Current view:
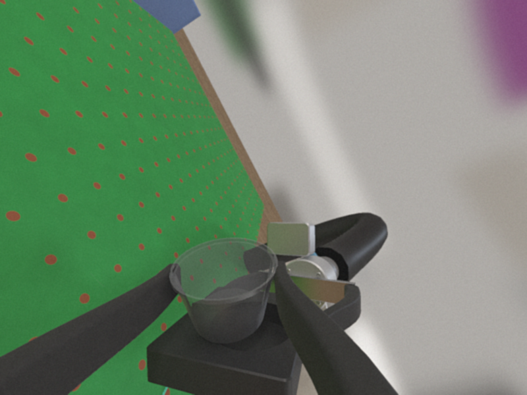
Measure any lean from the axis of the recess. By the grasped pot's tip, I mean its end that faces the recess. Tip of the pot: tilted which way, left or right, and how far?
2.2° to the right
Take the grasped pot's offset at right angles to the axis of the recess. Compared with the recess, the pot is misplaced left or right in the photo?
Left
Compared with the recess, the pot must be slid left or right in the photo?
Right
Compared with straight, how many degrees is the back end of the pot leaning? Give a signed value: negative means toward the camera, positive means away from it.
-16.0°
